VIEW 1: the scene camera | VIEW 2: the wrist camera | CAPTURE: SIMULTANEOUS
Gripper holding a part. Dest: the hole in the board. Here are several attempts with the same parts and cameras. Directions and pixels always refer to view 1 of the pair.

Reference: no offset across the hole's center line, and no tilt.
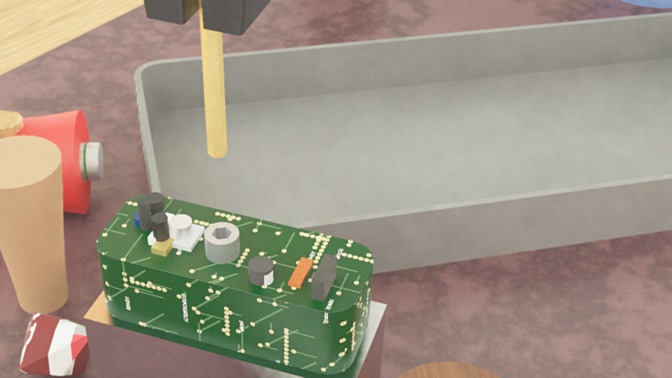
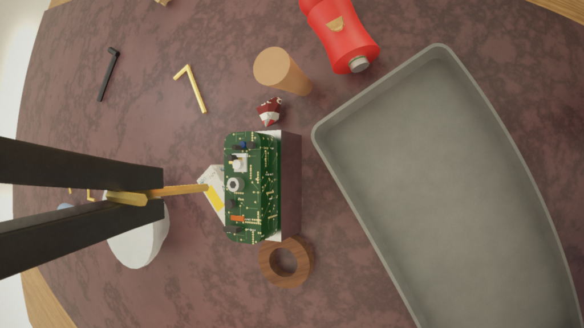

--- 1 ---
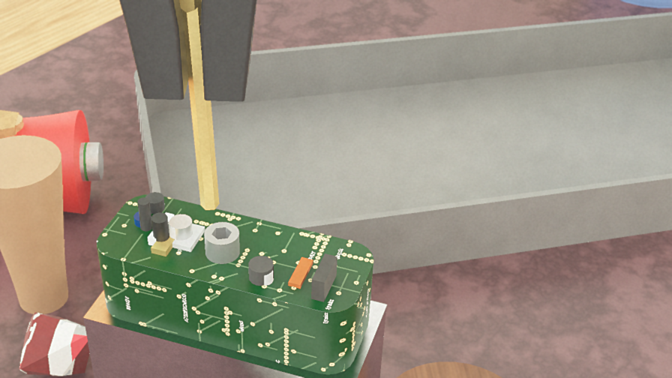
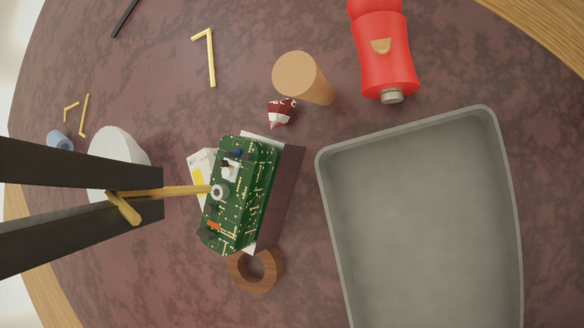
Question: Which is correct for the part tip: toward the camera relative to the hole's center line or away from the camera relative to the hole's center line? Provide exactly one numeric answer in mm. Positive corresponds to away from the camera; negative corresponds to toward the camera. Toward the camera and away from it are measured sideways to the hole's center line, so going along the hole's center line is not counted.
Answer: 1.8

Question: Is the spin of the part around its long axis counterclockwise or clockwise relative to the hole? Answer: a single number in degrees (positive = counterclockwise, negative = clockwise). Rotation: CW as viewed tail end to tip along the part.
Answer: -4

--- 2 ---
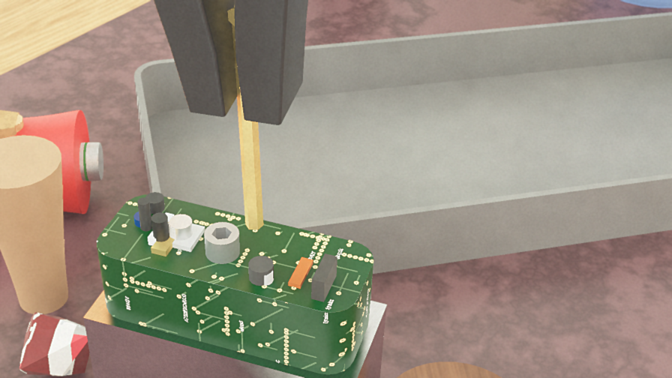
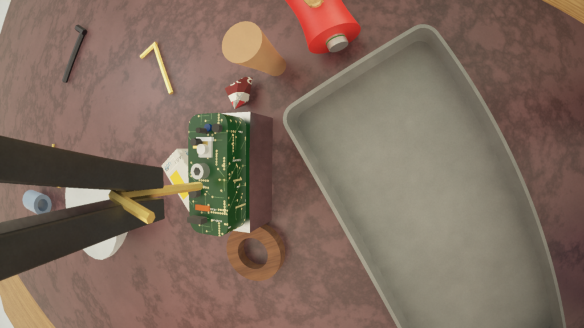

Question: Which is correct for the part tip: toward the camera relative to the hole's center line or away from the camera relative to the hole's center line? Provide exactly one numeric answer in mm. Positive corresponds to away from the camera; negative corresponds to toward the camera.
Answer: 0.2

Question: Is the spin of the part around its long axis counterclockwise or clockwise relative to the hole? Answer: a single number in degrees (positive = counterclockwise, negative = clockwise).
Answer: -16

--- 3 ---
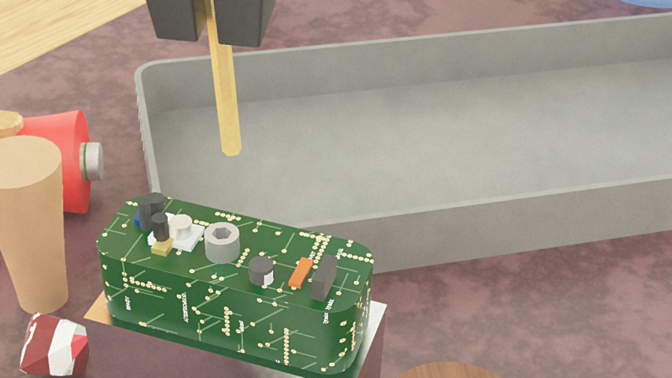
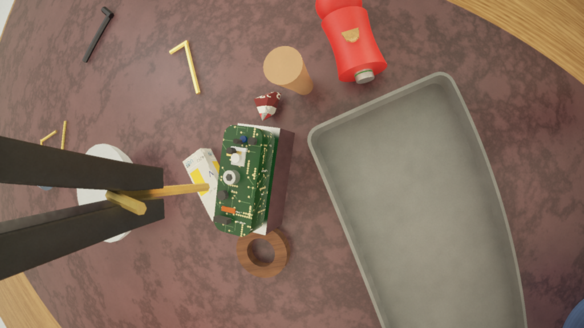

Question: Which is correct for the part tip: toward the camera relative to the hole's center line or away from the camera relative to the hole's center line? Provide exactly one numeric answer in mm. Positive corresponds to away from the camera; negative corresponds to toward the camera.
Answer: -0.5

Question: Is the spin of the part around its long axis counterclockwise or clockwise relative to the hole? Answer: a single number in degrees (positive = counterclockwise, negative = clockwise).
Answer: 1

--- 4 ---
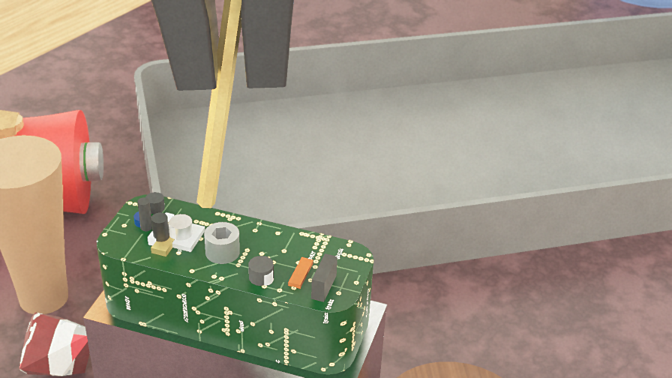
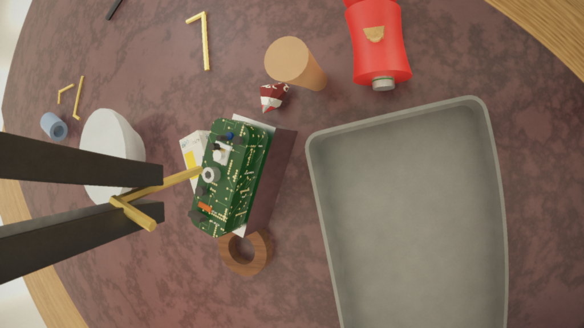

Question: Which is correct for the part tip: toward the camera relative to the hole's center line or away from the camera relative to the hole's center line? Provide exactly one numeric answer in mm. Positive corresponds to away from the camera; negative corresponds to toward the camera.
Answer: 1.9

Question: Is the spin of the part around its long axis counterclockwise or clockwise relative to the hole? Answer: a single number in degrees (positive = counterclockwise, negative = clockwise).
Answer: -2
